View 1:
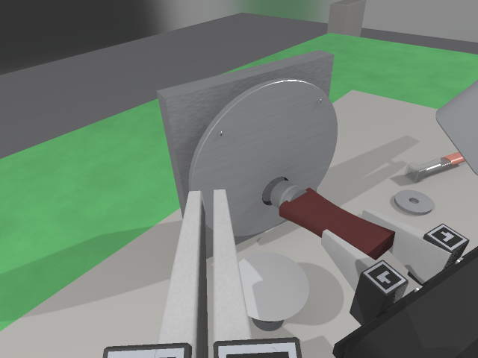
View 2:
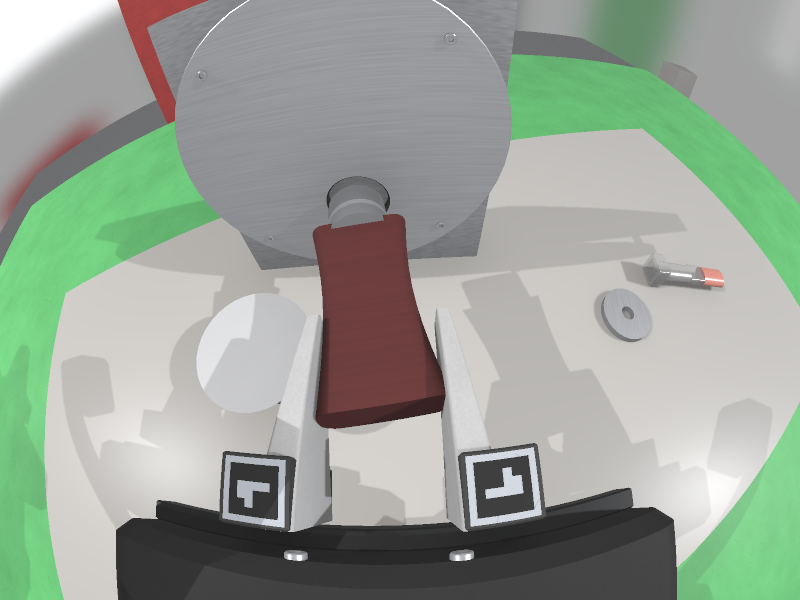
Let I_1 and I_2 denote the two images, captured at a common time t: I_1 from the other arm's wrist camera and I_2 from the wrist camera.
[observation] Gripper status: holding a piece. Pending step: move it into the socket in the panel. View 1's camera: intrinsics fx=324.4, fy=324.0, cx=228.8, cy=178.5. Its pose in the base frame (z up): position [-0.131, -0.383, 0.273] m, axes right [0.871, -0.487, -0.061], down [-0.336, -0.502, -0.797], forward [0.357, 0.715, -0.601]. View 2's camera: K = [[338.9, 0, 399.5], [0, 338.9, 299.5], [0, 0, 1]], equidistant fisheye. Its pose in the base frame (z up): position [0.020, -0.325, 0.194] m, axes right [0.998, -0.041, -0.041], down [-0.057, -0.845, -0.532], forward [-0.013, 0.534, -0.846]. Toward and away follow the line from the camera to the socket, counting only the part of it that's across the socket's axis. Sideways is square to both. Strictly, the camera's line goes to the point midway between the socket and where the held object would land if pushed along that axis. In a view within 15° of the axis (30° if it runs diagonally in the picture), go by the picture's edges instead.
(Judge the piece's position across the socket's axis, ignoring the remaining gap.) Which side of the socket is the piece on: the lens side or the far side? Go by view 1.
the lens side
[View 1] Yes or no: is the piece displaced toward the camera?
Yes
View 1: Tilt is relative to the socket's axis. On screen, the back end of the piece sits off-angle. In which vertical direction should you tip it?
Down
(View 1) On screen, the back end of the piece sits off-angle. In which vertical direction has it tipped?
Up
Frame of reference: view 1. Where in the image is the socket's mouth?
[276, 191]
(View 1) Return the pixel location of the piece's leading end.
[280, 193]
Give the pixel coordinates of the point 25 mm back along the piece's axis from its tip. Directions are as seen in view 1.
[302, 205]
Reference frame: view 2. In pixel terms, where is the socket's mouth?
[358, 201]
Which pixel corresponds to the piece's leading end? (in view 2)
[356, 206]
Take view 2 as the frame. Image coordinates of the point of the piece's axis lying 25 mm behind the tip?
[361, 244]
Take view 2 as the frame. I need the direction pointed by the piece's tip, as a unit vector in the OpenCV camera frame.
[-0.16, -0.78, 0.61]
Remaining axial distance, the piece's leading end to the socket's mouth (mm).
6.5 mm
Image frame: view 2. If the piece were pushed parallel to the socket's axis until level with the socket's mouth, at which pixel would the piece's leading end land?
[357, 197]
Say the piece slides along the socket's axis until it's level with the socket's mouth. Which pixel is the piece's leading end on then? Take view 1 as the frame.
[275, 189]
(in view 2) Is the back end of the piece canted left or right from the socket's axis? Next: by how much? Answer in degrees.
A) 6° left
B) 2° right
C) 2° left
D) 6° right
D
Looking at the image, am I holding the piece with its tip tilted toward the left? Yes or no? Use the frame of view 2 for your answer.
Yes
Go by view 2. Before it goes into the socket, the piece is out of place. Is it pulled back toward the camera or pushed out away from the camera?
Pulled back
